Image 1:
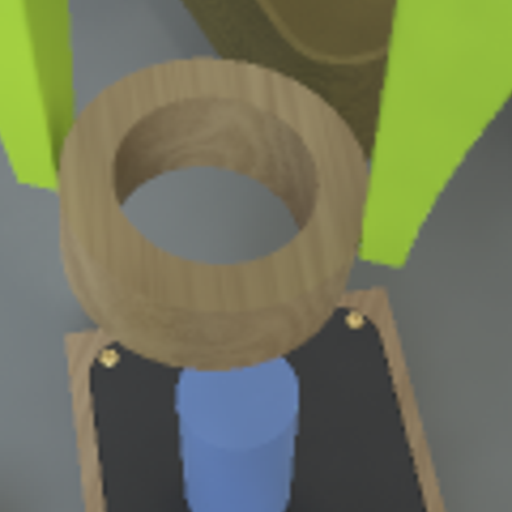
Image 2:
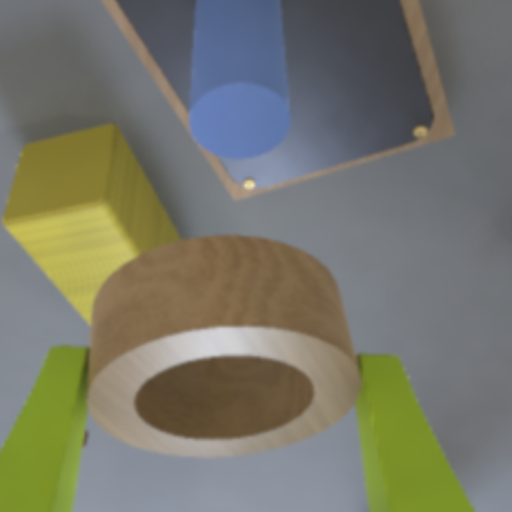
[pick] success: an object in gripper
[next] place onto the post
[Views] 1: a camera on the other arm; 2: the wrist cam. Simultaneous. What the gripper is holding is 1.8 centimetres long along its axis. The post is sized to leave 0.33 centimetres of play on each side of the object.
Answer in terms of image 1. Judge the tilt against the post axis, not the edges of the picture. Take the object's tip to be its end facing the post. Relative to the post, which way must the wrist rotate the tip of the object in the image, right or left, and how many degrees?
Right, 6 degrees
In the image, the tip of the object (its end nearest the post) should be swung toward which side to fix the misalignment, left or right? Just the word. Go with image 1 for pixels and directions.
right
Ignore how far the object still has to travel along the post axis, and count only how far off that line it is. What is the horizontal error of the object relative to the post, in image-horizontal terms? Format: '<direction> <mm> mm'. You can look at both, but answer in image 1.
left 4.9 mm
